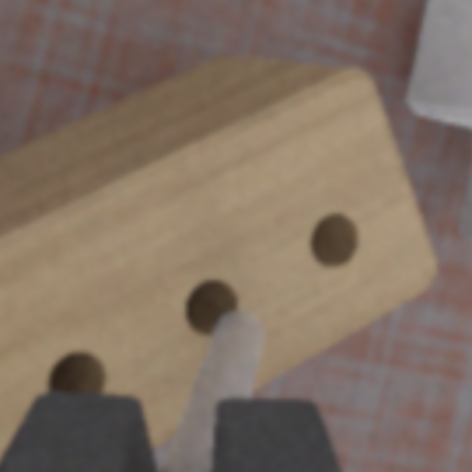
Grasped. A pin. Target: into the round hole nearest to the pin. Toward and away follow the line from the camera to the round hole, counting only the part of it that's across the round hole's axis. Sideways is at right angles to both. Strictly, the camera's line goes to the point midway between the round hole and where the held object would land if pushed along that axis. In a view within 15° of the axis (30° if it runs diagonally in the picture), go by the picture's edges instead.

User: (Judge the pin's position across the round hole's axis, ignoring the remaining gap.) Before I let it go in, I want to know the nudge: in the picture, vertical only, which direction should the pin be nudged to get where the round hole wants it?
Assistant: Up
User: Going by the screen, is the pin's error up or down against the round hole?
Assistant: The error is down on the screen.
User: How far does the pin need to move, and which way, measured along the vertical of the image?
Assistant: 1.0 mm toward the top
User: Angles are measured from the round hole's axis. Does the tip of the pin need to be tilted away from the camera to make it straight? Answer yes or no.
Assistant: no
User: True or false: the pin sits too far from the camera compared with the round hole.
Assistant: True
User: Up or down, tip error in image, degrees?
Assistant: Up 15.4°
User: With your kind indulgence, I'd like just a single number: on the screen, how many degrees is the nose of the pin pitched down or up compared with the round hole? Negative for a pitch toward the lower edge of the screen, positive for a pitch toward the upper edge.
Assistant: +15.4°
